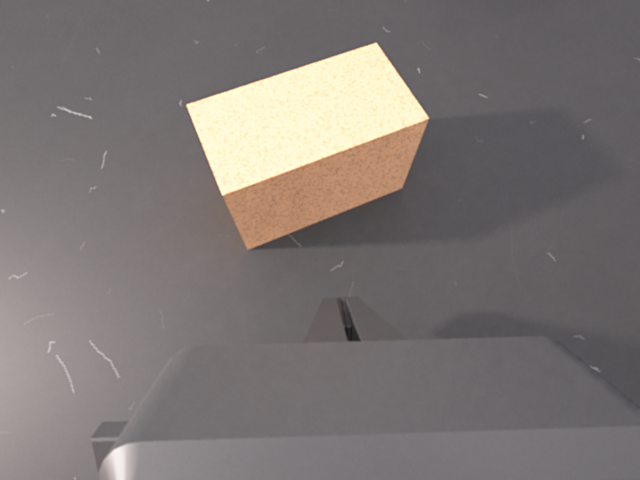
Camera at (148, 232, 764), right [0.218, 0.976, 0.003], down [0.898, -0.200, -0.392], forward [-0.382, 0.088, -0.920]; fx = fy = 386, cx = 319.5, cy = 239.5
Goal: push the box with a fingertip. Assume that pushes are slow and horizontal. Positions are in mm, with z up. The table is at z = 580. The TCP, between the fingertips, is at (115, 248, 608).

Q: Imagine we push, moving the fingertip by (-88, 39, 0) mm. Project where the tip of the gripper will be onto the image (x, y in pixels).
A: (373, 124)

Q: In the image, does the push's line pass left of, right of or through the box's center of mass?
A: Right of it

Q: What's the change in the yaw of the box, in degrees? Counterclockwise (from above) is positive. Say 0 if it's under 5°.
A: 33

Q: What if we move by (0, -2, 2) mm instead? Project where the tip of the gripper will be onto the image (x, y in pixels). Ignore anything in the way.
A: (337, 310)

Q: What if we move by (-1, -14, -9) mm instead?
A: (306, 320)

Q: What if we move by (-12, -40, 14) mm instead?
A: (231, 295)

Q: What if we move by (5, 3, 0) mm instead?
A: (350, 321)

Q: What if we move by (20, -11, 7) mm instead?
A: (325, 365)

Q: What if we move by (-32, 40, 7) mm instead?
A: (413, 215)
